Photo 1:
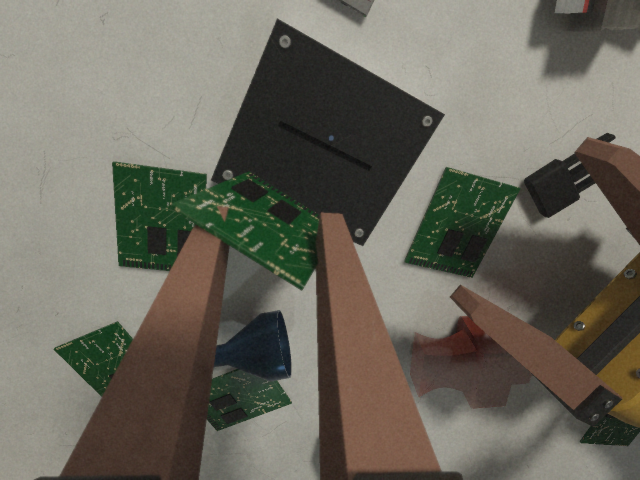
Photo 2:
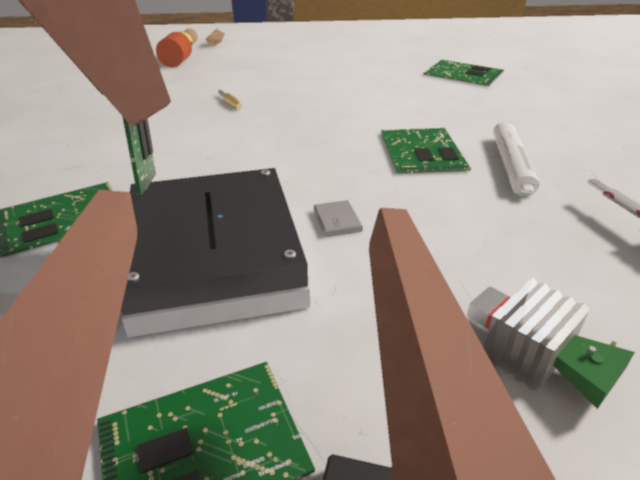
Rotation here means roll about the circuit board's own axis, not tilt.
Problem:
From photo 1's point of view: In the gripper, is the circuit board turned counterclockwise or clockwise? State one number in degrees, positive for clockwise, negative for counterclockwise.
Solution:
25

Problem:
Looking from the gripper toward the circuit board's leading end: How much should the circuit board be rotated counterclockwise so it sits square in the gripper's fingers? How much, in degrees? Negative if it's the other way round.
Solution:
25
